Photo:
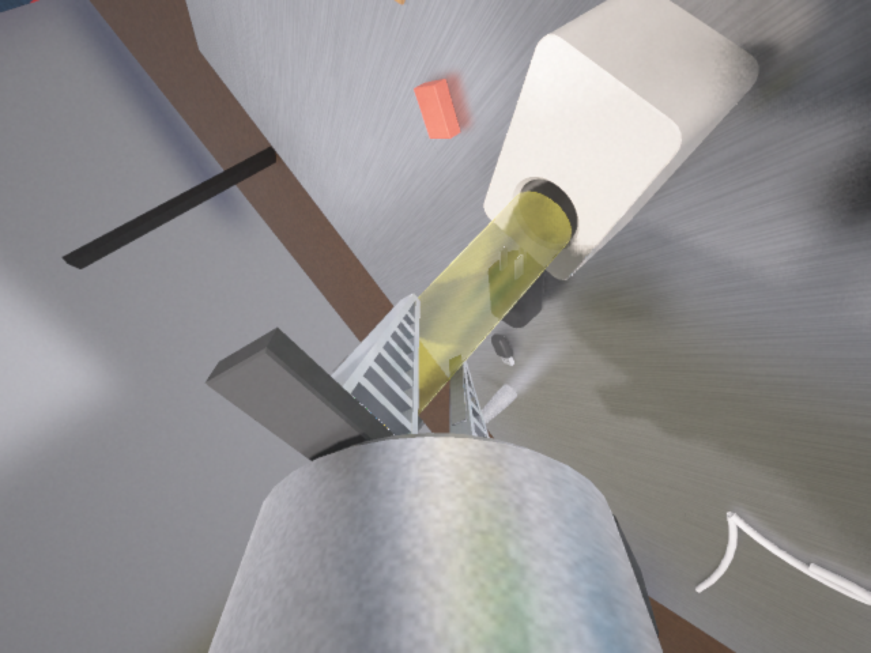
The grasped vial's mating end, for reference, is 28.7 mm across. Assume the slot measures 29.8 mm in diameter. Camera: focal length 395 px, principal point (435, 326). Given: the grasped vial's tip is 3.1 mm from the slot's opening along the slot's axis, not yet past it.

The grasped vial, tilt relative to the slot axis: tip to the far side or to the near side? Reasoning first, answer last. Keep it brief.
If it were straight, the grasped vial would be seen about 50° from end-on
It's seen about 54° from end-on
Its back end leans 54 - 50 = 4° to the far side, so its tip points to the near side
Answer: near side

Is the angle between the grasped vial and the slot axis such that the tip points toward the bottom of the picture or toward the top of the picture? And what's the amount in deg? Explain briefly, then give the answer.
Tip at (541, 219)
50 mm back along its center line: (464, 303)
If it were straight, that would be at (456, 289)
The difference has a component of 16.5 px toward the bottom of the picture
At about 2.67 px/mm, that's 16.5 / 2.67 = 6.2 mm
Its back end leans asin(6.2 / 50) = 7° that way, so its tip points toward the top of the picture
Answer: up, 7°

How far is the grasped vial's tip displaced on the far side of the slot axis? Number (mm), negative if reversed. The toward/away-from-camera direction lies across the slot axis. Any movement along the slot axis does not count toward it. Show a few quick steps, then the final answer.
Tip at (541, 219), slot at (543, 215)
Gap along the axis ≈ 3.1 mm
Pushed straight in, it lands at (546, 215)
Its miss has a component of 1.7 px to the near side
Scale that way ≈ 1.68 px/mm
Offset = 1.7 / 1.68 = 1.0 mm
Answer: -1.0

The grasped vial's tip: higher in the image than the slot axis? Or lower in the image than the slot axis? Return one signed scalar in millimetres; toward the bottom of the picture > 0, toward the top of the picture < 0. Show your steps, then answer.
Tip at (541, 219), slot at (543, 215)
Gap along the axis ≈ 3.1 mm
Pushed straight in, it lands at (546, 215)
Its miss has a component of 2.0 px toward the bottom of the picture
Scale that way ≈ 2.41 px/mm
Offset = 2.0 / 2.41 = 0.8 mm
Answer: +0.8
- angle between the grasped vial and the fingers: 51°
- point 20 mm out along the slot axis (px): (512, 241)
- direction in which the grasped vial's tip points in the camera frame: [0.65, -0.71, 0.26]
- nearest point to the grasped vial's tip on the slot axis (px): (539, 219)
